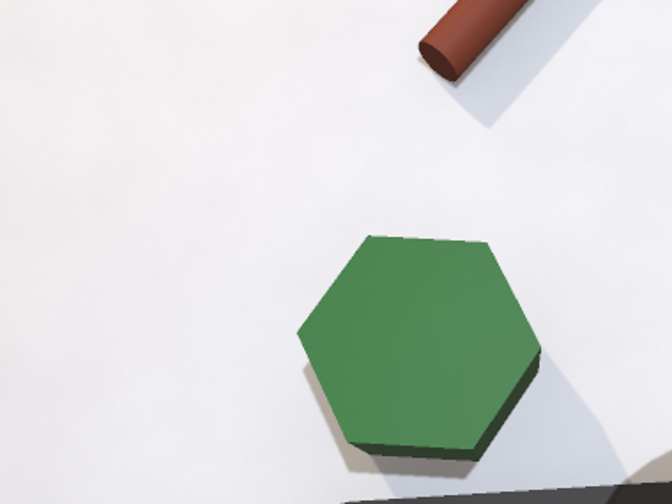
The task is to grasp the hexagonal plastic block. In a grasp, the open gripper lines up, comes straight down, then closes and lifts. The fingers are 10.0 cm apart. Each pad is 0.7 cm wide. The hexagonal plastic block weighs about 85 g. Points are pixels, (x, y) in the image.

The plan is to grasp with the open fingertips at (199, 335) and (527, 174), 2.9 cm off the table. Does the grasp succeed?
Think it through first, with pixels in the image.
Way in: clear.
The fingers overlap it by 0.6 cm from their tips.
They only catch its edge, so the first finger pushes it aside.
Answer: No.
